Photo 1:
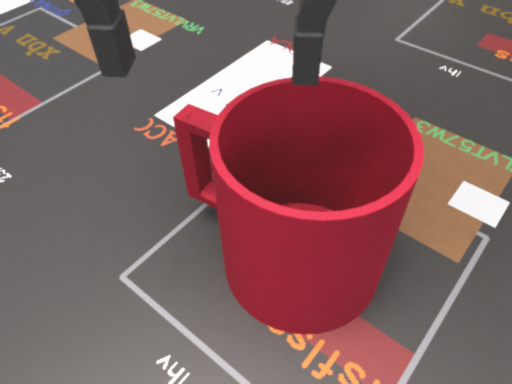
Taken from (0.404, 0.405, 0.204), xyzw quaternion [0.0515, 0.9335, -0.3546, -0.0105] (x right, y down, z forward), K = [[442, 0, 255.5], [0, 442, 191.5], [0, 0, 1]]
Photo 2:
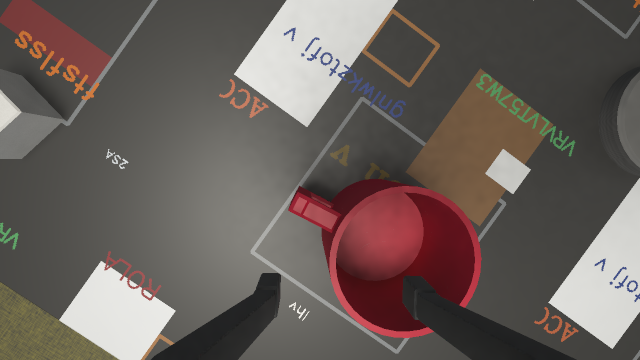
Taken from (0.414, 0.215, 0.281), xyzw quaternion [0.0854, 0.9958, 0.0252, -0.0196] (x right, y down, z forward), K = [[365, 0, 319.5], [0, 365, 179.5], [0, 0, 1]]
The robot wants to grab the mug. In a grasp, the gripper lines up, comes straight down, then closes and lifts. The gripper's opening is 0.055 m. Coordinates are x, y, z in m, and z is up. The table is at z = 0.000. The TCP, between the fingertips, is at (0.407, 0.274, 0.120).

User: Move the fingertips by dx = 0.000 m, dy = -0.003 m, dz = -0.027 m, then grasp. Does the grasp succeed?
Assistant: No

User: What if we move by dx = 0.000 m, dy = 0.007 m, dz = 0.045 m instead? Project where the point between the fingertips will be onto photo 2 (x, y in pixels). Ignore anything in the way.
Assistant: (359, 355)

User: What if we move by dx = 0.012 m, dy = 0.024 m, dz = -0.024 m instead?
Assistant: (321, 320)

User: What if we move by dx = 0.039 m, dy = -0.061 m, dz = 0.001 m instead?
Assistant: (230, 169)
